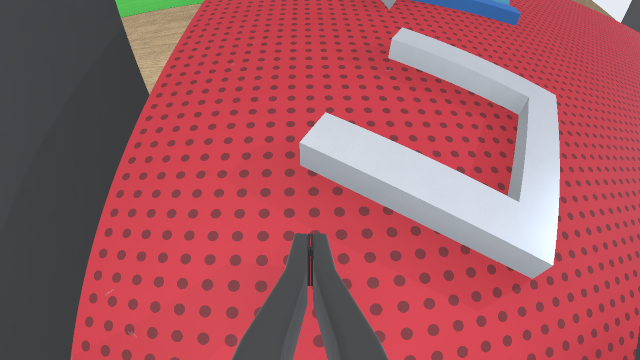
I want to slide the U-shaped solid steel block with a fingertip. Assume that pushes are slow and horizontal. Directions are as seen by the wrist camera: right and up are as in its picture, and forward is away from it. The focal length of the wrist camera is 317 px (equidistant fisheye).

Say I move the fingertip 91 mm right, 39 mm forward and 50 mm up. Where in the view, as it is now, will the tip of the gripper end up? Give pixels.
[463, 149]

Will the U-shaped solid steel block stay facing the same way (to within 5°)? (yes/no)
yes
